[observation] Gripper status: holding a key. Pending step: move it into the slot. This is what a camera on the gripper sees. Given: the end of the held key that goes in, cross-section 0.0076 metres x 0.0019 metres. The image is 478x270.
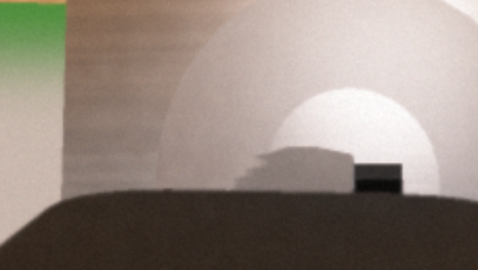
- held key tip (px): [302, 159]
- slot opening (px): [351, 179]
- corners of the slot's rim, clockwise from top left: [299, 164], [402, 163], [403, 195], [300, 195]
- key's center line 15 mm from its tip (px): [290, 200]
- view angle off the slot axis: 7 degrees
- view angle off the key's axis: 10 degrees
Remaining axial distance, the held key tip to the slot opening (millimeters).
Hard to tell from nearly end-on: roughly 4 to 15 mm. A look from the side would settle it.
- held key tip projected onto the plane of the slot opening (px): [313, 156]
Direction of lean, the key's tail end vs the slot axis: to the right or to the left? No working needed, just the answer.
right
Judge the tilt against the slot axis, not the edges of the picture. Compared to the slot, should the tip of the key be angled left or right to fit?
Right.
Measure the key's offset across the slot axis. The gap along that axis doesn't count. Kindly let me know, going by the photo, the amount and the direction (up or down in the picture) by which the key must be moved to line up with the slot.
Down, 1.7 mm
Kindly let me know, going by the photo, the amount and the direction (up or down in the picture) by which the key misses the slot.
Up, 1.7 mm
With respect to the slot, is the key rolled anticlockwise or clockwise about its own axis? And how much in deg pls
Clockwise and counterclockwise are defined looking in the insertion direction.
2 degrees clockwise
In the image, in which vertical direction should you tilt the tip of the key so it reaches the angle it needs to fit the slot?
Down
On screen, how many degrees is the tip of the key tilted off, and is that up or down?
7°, up
